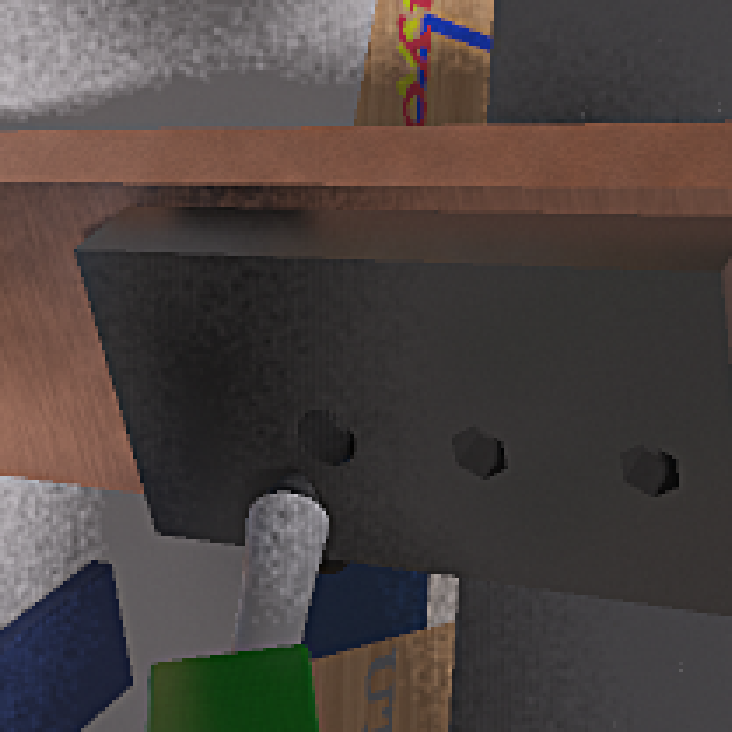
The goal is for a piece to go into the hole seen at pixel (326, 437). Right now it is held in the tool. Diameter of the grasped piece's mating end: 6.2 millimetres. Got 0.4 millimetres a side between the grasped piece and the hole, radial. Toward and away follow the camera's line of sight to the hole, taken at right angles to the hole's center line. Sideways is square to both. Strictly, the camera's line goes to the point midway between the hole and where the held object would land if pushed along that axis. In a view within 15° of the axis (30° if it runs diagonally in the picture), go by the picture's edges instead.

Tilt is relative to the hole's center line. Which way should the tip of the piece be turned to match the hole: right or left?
Right

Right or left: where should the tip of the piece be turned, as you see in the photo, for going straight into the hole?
right

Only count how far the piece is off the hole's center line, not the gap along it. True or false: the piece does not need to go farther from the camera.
True

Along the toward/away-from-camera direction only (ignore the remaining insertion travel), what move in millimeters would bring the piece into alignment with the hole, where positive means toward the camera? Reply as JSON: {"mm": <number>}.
{"mm": 7.0}
